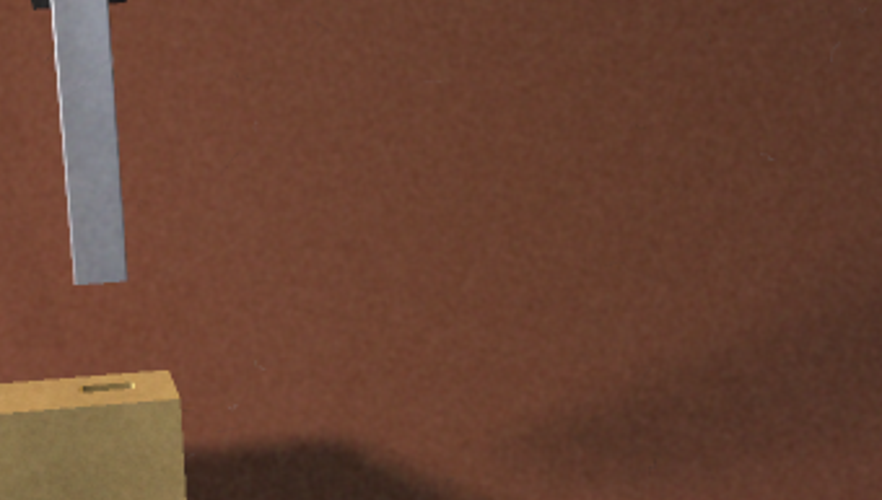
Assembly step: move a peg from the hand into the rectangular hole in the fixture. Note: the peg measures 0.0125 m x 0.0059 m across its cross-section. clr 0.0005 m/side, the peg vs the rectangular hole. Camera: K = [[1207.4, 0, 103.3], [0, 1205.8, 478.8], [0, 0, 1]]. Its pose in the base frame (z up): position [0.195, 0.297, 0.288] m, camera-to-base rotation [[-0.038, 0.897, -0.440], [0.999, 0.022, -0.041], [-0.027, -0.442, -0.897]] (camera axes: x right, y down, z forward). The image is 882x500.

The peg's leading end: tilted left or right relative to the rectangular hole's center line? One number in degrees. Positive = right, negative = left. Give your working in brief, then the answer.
Leading end at (100,281)
50 mm back along its center line: (83,53)
If it were straight, that would be at (83,53)
The difference has a component of 0.0 px left
At about 4.57 px/mm, that's 0.0 / 4.57 = 0.0 mm
Its rear end leans asin(0.0 / 50) = 0° that way
So: 0
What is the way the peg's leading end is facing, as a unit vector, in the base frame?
[0.72, 0.08, -0.69]
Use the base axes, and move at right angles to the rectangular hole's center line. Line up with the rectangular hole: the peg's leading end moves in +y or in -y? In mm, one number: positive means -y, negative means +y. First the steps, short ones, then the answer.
Move right ≈ -0.5 mm, along [-0.10, 0.99, 0.02]
Move away from the camera ≈ 7.9 mm, along [-0.69, -0.06, -0.72]
y: -0.5 × 0.99 + 7.9 × -0.06 = -1.0 mm
So: 1.0
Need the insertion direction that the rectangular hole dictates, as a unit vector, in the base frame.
[0.72, 0.08, -0.69]
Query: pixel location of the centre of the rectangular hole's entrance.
(107,387)
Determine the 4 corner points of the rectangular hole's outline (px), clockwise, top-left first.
(79,386), (133,381), (135,388), (79,392)
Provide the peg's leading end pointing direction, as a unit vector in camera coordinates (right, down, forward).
[0.08, 0.95, 0.30]
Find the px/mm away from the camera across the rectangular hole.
0.9
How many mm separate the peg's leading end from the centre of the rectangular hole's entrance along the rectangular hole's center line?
27.1 mm
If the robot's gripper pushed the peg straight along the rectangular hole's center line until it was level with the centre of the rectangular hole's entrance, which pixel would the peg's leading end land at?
(109,394)
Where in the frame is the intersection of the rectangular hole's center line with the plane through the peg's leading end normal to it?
(98,276)
